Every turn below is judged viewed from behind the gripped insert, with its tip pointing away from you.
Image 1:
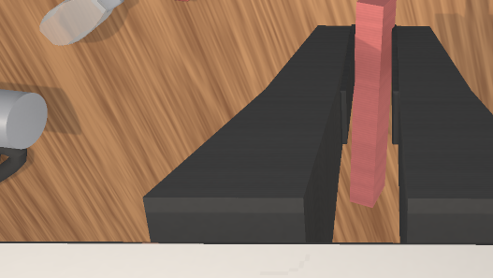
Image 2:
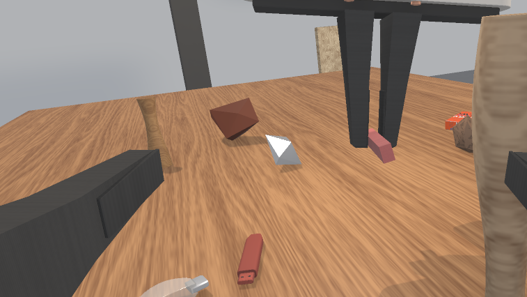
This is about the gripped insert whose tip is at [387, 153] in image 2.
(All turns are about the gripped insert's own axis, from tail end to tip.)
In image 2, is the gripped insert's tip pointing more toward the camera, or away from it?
toward
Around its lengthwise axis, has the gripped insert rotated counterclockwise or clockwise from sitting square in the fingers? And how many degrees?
clockwise, 19 deg
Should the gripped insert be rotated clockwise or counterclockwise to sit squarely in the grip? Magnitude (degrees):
counterclockwise, 19 deg
